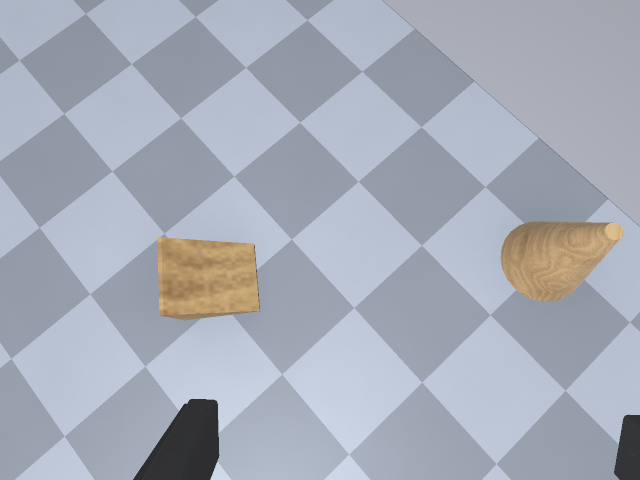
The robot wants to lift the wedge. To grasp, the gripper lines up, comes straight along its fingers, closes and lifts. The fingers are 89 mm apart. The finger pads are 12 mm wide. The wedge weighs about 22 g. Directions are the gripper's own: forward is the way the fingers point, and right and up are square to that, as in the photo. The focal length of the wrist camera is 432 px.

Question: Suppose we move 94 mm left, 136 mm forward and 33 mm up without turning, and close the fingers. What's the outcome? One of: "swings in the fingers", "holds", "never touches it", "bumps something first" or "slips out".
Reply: never touches it

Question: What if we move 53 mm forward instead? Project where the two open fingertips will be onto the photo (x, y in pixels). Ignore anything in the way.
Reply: (258, 334) and (518, 342)

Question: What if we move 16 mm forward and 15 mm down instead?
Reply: (236, 442) and (568, 455)

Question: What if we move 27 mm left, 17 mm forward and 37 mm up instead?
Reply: (123, 249) and (482, 259)

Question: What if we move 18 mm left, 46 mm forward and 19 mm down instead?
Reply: (203, 392) and (465, 402)

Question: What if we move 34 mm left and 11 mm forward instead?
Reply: (98, 396) and (448, 408)
